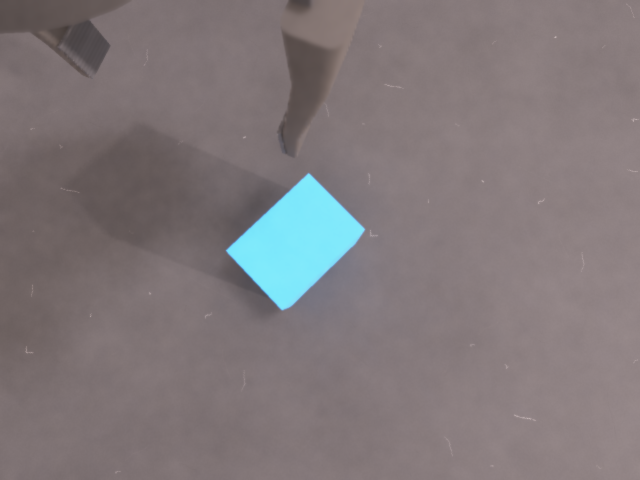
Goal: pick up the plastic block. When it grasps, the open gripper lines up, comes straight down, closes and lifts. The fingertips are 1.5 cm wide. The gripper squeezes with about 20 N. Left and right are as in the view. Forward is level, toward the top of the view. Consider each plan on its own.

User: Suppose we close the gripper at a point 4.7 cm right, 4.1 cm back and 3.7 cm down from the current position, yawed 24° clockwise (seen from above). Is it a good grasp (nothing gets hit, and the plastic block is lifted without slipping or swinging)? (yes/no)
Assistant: yes

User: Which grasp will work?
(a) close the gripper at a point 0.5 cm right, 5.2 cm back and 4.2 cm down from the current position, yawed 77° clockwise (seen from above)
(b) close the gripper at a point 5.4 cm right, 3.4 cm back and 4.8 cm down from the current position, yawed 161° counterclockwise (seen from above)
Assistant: (b)

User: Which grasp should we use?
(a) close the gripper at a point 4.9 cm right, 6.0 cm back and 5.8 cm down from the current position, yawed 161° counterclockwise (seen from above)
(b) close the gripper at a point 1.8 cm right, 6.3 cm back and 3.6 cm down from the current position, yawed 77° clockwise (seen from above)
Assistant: (a)
